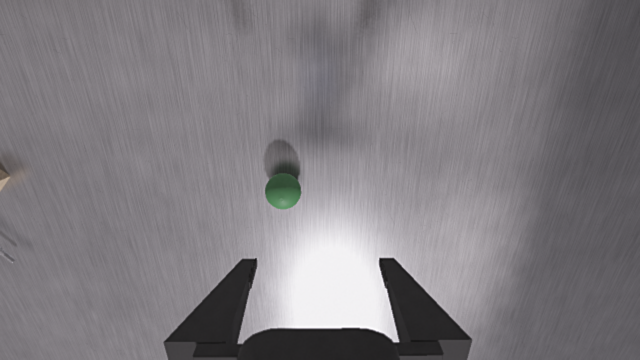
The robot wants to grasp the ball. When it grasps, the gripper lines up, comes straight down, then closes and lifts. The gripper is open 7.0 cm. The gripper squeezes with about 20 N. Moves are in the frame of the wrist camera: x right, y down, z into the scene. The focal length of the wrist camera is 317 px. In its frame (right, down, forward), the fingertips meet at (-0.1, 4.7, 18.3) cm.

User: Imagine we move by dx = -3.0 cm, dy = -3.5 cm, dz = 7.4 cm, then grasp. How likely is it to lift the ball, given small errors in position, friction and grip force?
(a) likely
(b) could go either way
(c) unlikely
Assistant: b

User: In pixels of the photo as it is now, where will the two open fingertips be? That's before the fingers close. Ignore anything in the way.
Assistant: (238, 194) and (324, 194)
